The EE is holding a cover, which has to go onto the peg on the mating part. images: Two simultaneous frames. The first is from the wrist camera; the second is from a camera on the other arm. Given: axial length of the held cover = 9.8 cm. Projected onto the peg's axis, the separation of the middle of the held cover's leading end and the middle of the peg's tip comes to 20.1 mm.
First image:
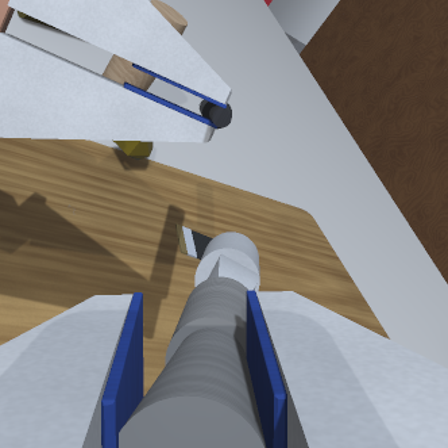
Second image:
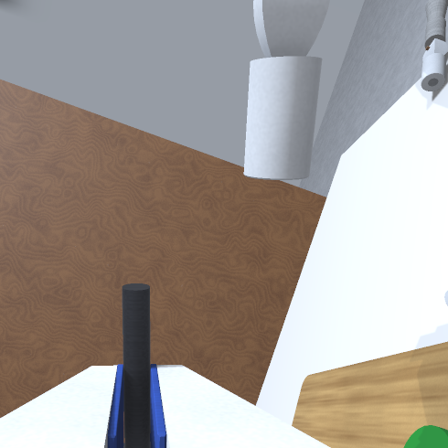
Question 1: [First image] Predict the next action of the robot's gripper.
Swing the cover's tail end 6° right and 4° down in the image, pivoting on its leading end. Move the cover 1 mm left and 34 mm up in the image. Then slide it straight on.
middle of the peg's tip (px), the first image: (221, 118)
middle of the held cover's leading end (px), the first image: (231, 259)
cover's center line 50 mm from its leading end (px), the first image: (219, 320)
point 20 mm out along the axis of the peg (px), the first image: (225, 121)
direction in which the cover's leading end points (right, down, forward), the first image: [0.03, -0.01, 1.00]
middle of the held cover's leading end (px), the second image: (276, 176)
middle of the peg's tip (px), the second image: (136, 286)
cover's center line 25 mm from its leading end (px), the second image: (286, 44)
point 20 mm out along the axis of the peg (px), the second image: (134, 176)
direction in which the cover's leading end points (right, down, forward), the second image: [0.01, 0.94, 0.34]
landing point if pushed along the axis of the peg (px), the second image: (270, 267)
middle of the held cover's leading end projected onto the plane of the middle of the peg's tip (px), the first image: (227, 240)
